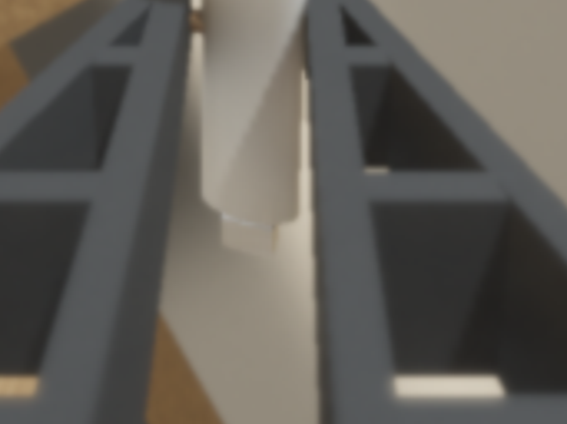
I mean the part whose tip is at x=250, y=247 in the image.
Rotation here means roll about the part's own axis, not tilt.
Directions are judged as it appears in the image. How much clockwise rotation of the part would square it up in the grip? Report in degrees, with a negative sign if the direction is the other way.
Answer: -20

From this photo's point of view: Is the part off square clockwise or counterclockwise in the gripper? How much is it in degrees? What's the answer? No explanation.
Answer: Clockwise, 20°
